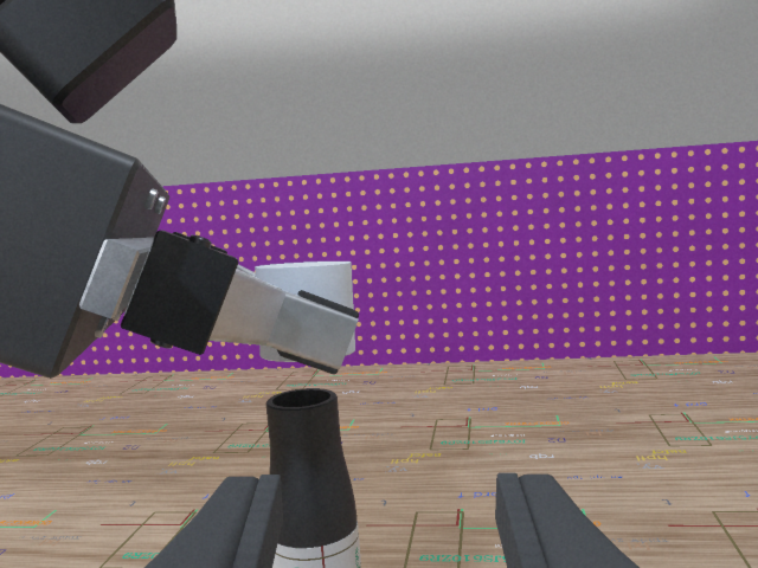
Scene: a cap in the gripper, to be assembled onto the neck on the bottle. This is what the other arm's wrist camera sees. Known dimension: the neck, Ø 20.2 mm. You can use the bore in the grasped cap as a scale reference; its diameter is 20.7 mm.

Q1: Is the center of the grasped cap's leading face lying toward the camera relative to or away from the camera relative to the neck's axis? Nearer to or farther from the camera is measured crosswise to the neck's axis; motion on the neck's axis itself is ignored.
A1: toward

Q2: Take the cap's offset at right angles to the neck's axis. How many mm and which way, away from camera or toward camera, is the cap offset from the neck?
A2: 7 mm toward the camera.

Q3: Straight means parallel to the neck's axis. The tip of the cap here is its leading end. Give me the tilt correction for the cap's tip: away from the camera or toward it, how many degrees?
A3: Away from the camera, 3°

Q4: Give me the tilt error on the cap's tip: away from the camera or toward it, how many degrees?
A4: Toward the camera, 3°

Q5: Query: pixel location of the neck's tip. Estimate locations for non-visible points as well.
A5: (301, 398)

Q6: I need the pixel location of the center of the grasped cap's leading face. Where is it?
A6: (308, 353)

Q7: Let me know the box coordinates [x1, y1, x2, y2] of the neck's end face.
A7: [267, 388, 335, 408]

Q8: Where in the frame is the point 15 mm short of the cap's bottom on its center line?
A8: (305, 298)

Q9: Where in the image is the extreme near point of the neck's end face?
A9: (302, 408)

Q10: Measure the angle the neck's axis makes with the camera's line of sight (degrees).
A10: 74

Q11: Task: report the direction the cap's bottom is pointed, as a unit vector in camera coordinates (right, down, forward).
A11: [0.05, 1.00, 0.08]

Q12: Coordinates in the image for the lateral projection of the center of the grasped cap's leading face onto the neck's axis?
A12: (297, 348)

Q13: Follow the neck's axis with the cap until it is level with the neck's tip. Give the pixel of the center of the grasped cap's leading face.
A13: (312, 404)
